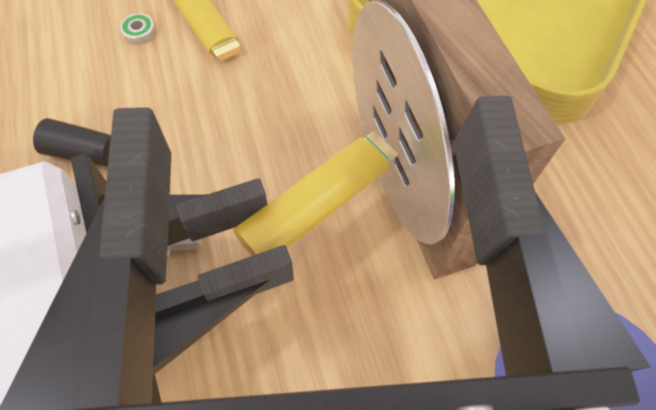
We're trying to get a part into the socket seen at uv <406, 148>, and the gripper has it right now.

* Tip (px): (385, 145)
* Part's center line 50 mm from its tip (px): (289, 216)
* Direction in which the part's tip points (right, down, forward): [0.75, -0.57, 0.34]
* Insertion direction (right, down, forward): [0.95, -0.28, 0.15]
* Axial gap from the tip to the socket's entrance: 4 mm
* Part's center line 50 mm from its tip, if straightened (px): (265, 179)
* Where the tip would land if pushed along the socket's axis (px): (393, 142)
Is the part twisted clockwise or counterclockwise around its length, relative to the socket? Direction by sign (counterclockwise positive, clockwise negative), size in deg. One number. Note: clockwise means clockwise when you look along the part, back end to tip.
-3.2
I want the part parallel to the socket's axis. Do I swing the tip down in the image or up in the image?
Down
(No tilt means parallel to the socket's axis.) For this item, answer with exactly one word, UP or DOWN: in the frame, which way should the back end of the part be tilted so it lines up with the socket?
UP
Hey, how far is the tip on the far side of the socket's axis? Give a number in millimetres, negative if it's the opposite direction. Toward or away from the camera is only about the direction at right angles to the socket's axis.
+13
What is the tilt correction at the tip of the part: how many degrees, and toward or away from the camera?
13.9° toward the camera
